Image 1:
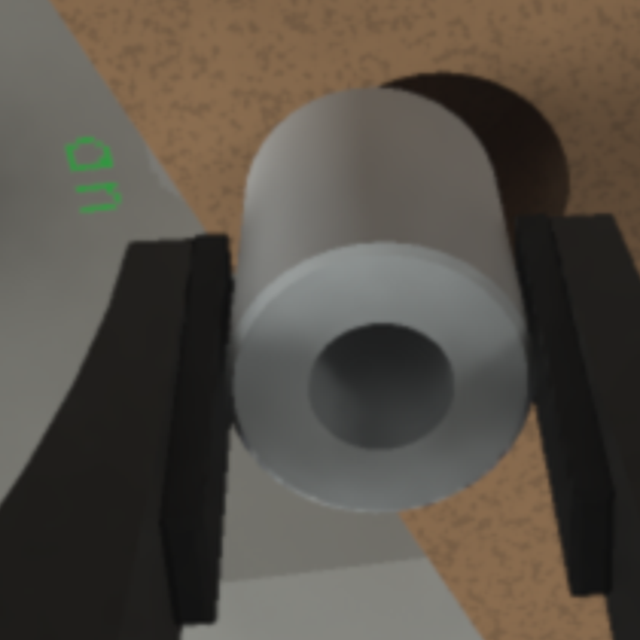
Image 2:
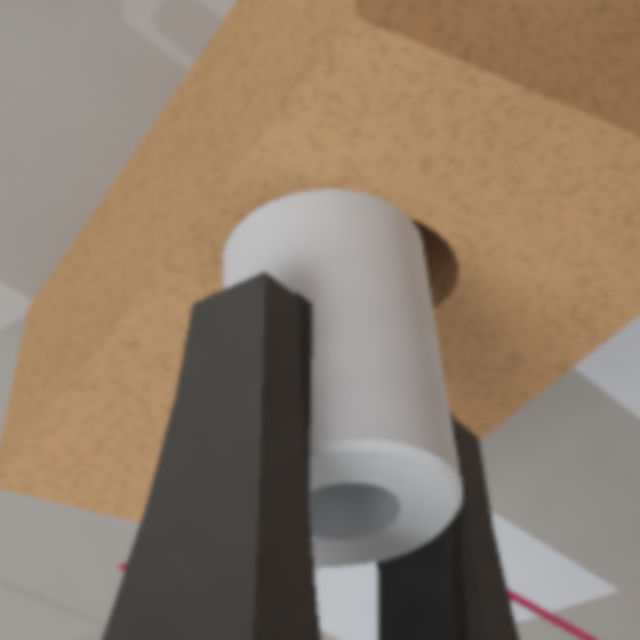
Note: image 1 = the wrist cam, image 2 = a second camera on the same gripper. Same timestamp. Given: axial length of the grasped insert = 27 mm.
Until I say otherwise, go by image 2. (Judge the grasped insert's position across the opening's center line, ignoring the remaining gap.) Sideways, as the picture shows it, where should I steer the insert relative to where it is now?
Further right

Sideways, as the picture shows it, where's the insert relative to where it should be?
Too far left

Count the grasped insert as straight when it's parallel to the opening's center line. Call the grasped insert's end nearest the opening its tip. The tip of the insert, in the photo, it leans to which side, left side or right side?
left

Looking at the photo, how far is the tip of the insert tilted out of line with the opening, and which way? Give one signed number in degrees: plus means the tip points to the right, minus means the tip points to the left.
-5°

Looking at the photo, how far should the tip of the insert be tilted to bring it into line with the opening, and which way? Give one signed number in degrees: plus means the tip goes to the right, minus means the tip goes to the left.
5°

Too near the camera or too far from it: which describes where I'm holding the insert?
Too near the camera.

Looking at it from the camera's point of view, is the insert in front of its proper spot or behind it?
front

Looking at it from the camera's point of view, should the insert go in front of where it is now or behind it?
behind

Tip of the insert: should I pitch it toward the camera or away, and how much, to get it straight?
Toward, 3°

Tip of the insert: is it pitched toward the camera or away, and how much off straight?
Away, 3°

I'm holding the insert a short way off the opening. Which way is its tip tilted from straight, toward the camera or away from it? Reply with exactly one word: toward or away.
away
